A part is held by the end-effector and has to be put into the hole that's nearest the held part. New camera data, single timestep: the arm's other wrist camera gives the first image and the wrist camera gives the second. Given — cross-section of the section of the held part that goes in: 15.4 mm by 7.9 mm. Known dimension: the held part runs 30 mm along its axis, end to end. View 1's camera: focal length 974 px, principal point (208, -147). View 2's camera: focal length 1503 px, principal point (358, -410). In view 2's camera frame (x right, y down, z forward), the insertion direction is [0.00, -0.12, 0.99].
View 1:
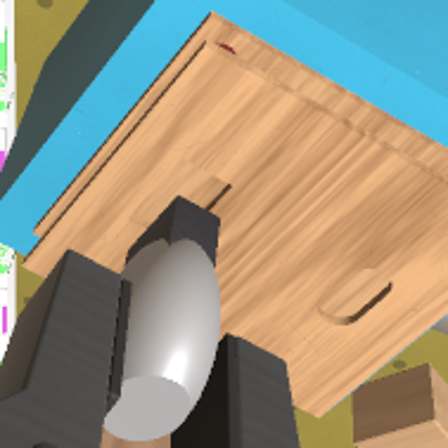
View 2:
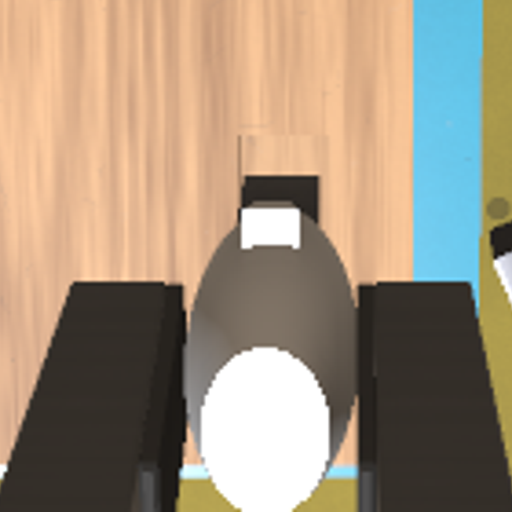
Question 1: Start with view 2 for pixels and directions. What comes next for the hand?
It's lined up and straight, so guide it straight in.
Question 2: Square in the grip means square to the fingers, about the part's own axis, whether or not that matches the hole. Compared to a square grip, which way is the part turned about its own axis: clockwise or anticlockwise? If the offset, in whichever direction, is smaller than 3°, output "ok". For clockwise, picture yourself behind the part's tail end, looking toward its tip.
ok
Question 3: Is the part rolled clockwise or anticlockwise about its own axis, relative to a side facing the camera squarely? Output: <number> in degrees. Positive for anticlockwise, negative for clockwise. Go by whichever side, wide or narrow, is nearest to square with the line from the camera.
+5
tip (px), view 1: (173, 231)
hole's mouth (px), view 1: (178, 202)
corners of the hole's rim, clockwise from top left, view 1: (181, 157), (232, 186), (176, 245), (127, 219)
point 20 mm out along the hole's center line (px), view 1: (161, 307)
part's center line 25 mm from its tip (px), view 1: (149, 377)
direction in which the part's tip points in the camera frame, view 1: [0.10, -0.45, 0.89]
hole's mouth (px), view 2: (285, 211)
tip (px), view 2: (282, 241)
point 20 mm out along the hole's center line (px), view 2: (275, 322)
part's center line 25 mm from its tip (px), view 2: (268, 397)
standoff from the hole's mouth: 6.0 mm
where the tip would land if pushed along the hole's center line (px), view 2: (285, 211)
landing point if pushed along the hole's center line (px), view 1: (178, 202)
